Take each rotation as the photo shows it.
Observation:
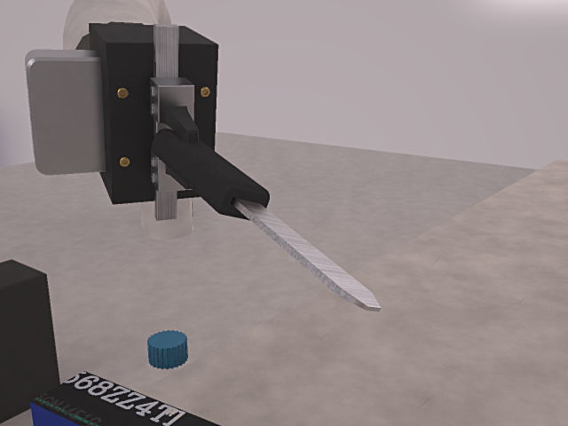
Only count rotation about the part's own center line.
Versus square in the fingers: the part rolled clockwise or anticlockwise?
Clockwise
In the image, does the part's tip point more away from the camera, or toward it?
Toward
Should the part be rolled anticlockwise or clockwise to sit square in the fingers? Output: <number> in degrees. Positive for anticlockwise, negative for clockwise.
20.2
